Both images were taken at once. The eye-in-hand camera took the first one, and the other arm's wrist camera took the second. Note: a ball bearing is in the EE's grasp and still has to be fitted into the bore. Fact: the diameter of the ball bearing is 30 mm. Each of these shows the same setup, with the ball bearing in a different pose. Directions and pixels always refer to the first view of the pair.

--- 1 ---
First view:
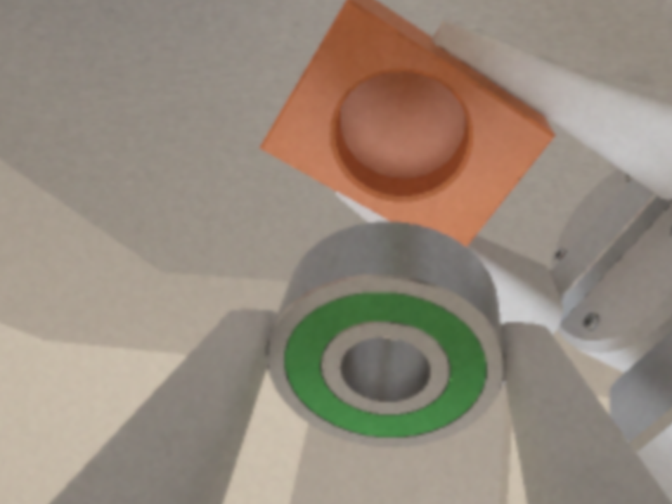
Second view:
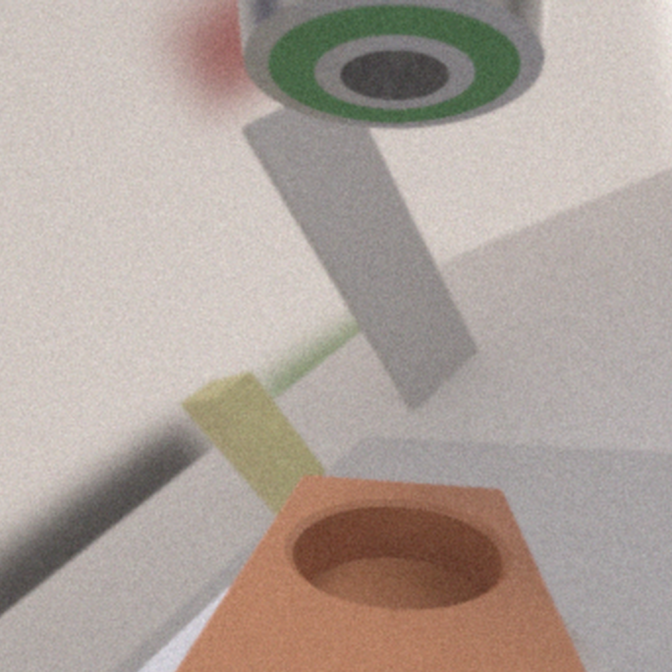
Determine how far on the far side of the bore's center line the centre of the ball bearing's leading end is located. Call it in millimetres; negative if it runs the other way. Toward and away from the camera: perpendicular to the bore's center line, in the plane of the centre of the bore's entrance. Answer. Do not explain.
4.7
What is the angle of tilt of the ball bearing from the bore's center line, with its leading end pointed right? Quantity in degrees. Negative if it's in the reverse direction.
2
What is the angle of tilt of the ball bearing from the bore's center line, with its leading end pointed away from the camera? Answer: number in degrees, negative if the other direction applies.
-4
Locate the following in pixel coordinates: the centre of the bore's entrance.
(401, 138)
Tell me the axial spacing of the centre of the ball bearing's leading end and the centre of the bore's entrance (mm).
55.0 mm

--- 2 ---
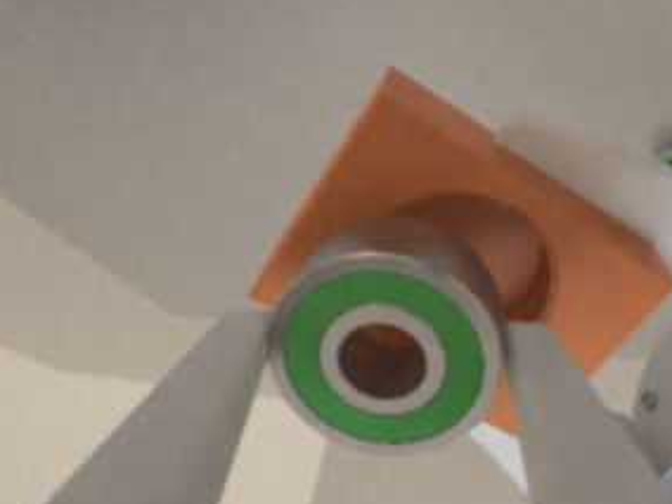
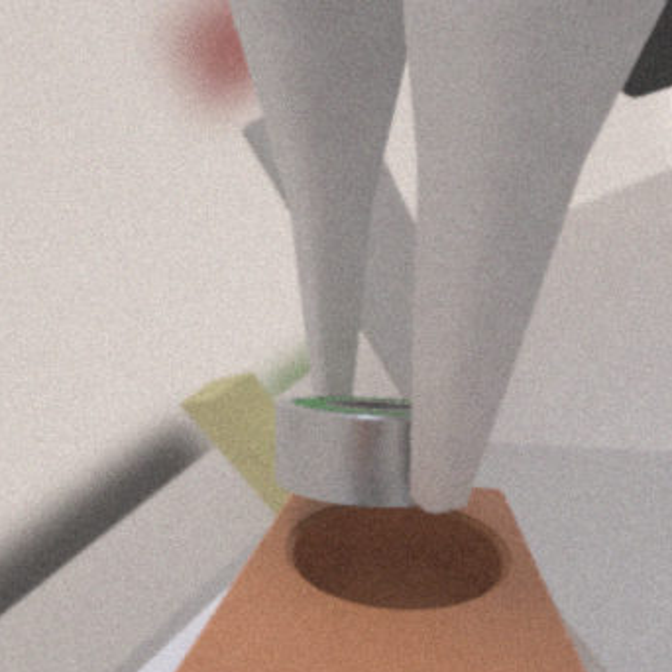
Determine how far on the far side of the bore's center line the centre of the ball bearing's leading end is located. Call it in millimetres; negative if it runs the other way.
0.0
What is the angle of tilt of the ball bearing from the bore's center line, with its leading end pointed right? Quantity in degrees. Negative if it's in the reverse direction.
6
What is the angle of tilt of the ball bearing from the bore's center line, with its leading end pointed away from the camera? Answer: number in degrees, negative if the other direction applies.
3
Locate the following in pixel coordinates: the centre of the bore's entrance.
(454, 287)
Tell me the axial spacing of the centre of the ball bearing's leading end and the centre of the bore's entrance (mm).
7.1 mm

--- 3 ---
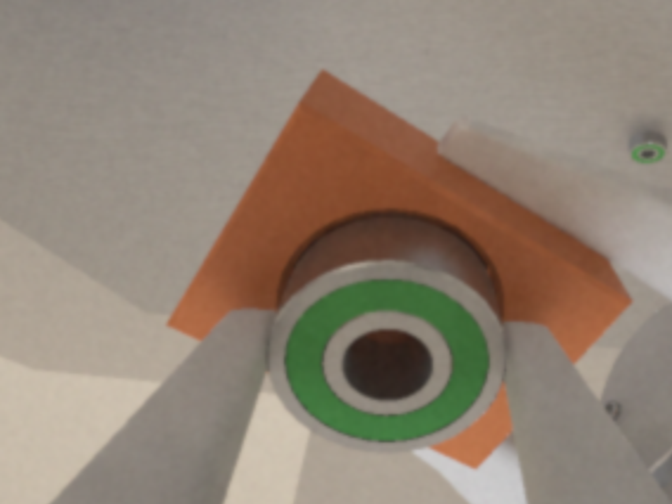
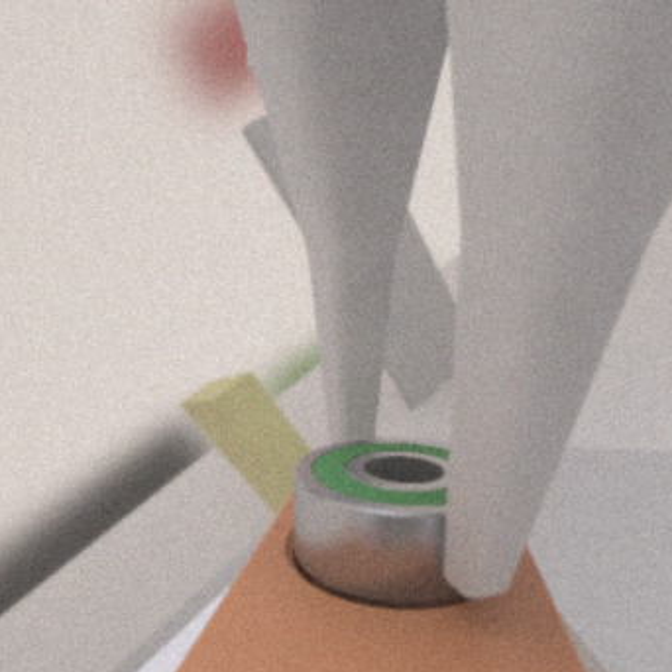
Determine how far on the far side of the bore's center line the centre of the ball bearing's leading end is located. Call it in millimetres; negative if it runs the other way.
0.0
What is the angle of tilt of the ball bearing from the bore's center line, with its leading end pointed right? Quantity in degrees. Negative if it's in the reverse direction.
0
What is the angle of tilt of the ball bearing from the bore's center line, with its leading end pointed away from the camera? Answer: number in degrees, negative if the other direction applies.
0
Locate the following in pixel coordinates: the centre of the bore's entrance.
(391, 310)
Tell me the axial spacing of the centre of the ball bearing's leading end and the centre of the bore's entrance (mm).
0.2 mm

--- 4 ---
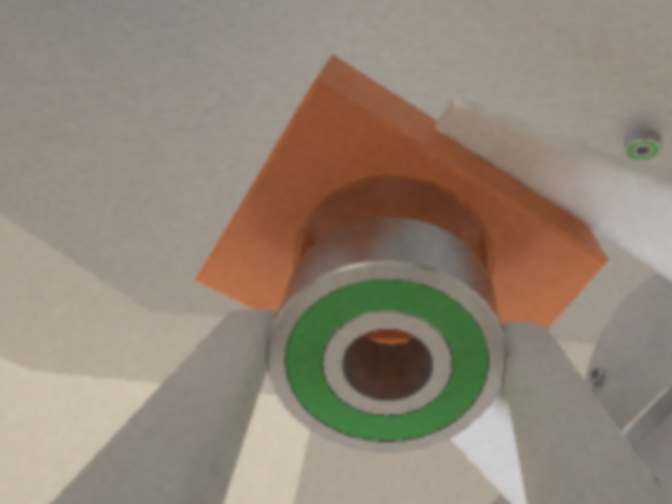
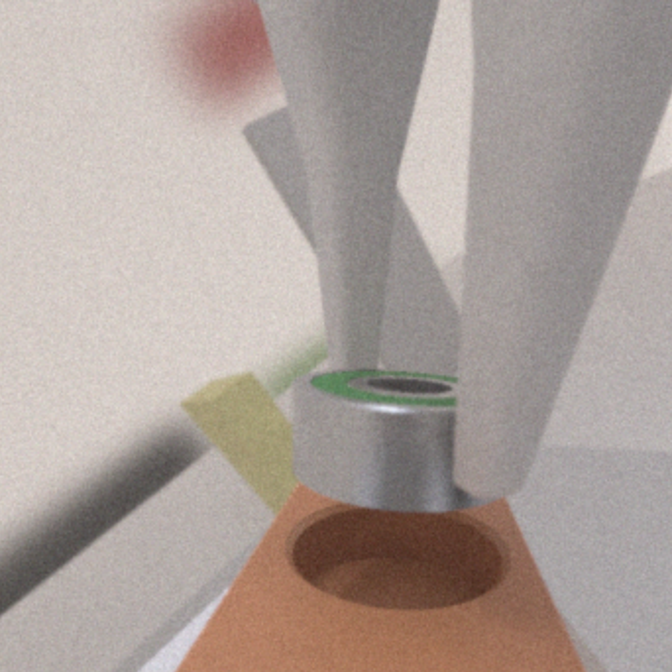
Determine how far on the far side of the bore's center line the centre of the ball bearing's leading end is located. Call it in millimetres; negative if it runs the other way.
0.1
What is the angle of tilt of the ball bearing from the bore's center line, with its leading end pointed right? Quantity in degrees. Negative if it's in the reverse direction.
0
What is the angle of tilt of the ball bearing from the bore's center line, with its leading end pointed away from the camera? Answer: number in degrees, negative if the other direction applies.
0
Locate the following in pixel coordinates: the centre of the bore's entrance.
(394, 267)
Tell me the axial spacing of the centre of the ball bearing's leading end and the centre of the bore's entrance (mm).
11.7 mm

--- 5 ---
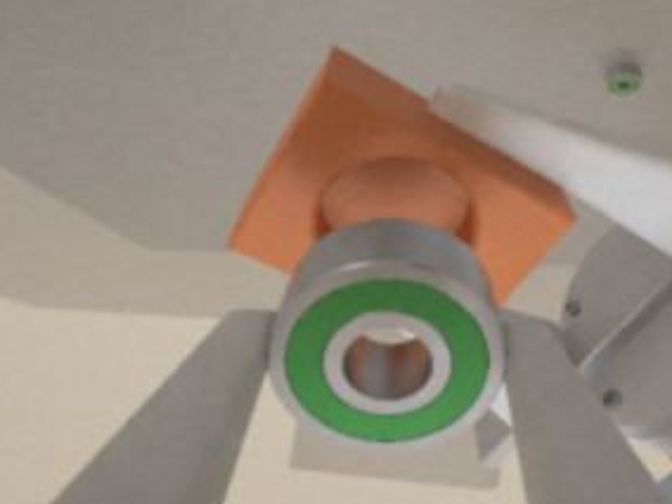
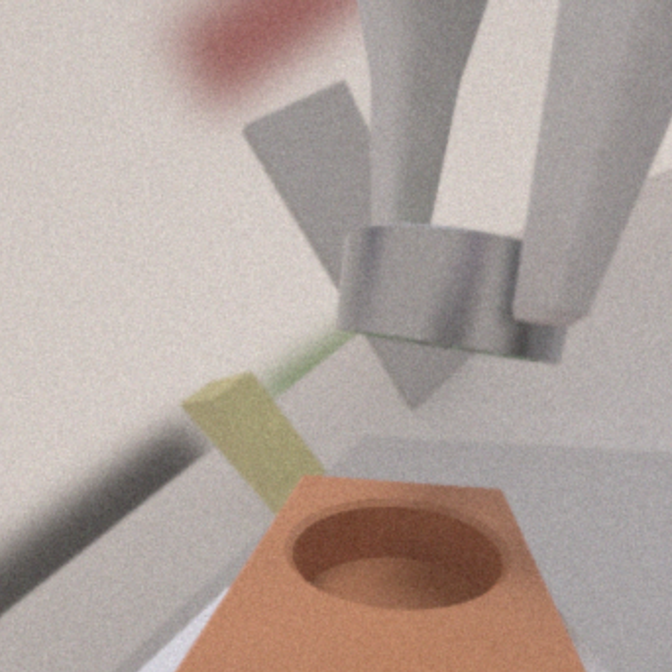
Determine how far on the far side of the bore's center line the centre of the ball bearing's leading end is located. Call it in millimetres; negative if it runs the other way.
-5.7
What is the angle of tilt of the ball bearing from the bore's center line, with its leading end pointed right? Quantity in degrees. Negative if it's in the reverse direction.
2
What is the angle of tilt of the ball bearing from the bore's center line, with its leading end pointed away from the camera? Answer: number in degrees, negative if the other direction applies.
7
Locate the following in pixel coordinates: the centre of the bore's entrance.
(396, 231)
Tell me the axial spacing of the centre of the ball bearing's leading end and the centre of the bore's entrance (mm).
27.9 mm
